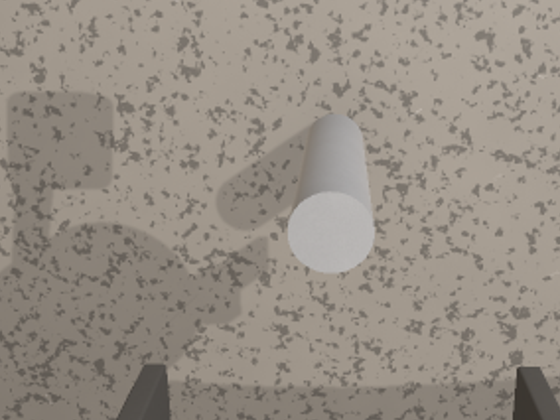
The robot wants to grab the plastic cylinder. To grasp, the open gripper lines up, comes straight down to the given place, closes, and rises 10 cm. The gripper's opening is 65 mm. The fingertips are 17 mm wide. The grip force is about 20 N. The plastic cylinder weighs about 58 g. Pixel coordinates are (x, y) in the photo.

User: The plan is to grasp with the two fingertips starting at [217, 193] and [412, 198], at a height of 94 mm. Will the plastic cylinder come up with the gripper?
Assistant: Yes
